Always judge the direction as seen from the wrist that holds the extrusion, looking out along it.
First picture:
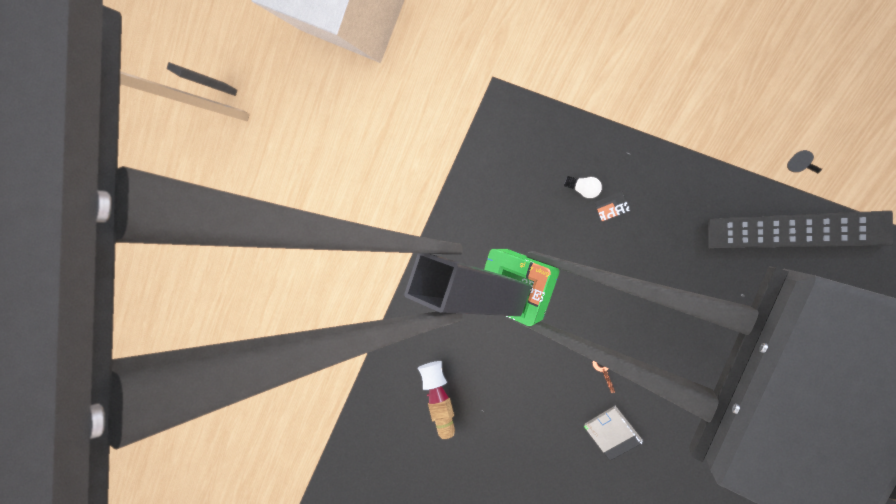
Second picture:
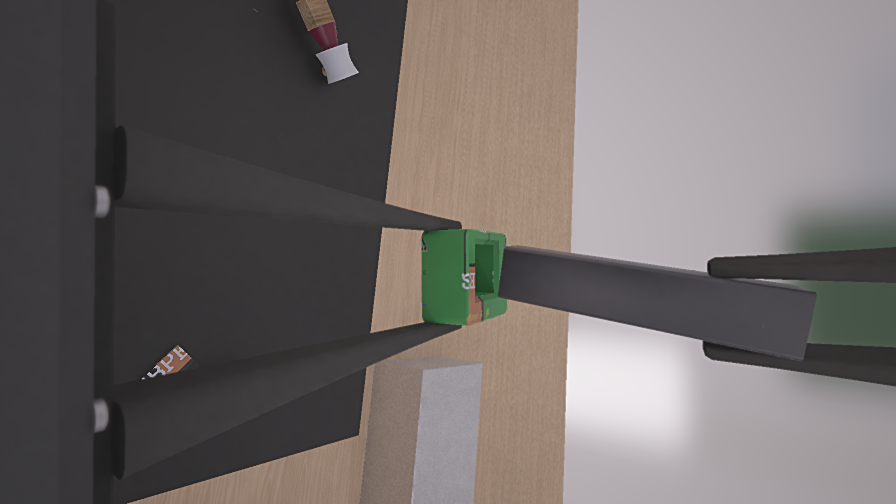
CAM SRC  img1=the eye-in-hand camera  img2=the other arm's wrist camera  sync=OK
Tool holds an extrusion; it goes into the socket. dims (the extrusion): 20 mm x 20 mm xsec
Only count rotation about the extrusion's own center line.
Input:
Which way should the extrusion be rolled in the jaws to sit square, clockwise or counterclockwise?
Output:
Counterclockwise
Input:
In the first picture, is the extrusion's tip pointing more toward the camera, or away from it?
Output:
Away
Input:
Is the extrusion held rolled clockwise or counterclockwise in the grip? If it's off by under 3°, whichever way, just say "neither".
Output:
Clockwise
